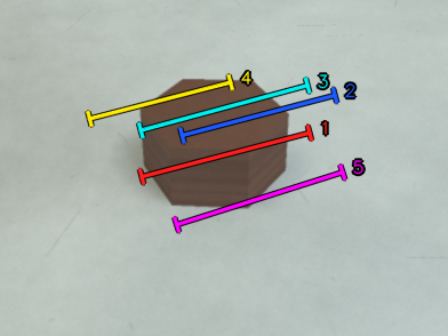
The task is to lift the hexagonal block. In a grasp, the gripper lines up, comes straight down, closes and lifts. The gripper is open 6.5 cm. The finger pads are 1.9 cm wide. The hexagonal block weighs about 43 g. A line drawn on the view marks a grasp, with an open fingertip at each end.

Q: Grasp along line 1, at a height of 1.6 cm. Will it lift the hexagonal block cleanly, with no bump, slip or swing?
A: Yes
